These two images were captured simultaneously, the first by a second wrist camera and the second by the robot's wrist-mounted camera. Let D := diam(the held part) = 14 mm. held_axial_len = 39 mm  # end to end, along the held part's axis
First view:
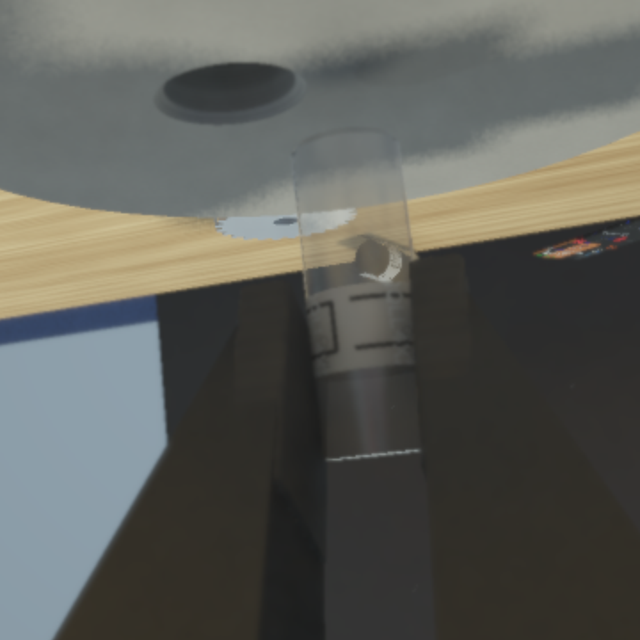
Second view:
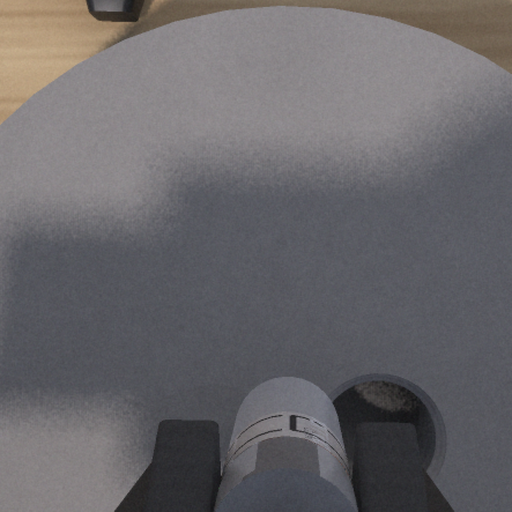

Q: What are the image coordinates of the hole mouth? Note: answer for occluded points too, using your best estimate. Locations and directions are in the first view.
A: [231, 95]
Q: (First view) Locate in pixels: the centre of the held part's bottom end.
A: [344, 145]
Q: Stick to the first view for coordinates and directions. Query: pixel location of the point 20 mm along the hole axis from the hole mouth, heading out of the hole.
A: [245, 245]
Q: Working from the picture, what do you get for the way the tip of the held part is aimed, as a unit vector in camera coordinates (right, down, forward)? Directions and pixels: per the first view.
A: [-0.10, -0.97, 0.20]
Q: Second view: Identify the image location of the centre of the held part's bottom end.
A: [287, 426]
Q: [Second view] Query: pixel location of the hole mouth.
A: [378, 441]
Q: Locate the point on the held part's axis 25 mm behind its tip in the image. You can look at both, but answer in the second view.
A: [286, 490]
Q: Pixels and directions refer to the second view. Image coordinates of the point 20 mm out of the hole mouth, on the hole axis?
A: [395, 489]
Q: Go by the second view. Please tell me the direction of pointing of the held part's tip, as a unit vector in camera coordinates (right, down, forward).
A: [0.00, 0.00, 1.00]
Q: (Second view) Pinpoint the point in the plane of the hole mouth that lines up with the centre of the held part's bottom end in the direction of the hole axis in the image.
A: [287, 411]
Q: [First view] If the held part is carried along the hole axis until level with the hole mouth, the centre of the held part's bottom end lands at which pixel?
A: [337, 88]
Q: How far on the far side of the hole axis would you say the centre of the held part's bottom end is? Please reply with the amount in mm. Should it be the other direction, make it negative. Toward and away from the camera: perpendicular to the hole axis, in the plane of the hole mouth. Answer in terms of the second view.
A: -6.7
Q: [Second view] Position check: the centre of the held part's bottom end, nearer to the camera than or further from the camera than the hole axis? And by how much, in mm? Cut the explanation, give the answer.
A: nearer, 6.7 mm
